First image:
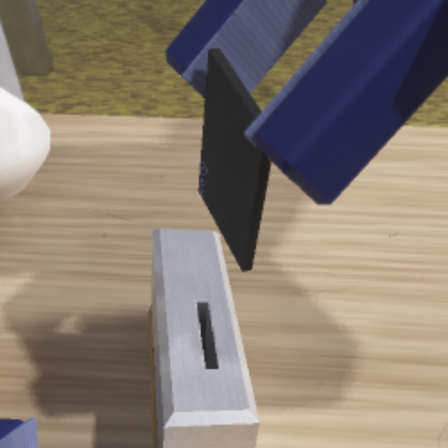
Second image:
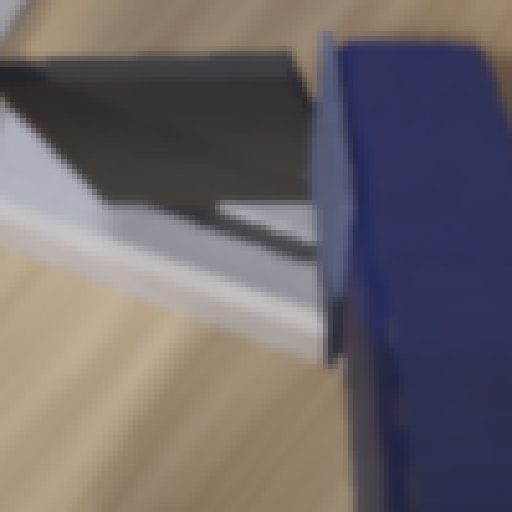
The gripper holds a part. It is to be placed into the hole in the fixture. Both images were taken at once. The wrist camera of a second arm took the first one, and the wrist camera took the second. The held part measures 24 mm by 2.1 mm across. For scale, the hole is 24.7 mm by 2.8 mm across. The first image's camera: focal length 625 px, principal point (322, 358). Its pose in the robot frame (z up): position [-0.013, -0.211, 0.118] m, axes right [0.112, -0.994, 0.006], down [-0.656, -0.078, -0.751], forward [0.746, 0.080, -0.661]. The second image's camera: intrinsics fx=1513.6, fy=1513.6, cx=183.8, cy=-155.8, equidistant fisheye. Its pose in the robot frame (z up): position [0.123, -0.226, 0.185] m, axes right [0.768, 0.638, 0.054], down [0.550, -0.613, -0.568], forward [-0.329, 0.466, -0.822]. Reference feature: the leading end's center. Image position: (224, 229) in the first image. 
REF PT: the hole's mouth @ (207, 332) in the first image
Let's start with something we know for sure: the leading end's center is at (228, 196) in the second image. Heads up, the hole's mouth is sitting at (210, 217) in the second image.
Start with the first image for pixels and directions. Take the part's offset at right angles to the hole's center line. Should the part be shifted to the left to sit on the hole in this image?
Yes
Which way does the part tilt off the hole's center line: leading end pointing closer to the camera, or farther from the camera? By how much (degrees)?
Farther, 15°
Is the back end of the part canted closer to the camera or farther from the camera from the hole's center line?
Closer
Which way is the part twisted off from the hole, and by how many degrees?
Counterclockwise, 17°
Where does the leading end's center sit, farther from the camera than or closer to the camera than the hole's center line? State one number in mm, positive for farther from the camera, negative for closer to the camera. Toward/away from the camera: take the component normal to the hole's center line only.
2.6
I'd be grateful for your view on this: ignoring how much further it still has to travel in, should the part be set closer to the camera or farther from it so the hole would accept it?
closer
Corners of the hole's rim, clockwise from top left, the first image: (196, 300), (208, 300), (219, 367), (205, 367)
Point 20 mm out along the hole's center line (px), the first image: (213, 255)
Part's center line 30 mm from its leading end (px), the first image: (239, 99)
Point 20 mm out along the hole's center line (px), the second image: (212, 178)
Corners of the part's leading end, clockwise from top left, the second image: (107, 186), (355, 182), (354, 204), (105, 207)
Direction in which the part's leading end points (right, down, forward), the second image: [0.25, 0.51, 0.83]
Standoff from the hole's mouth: 24.9 mm
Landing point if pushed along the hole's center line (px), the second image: (223, 242)
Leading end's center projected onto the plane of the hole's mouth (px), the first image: (215, 325)
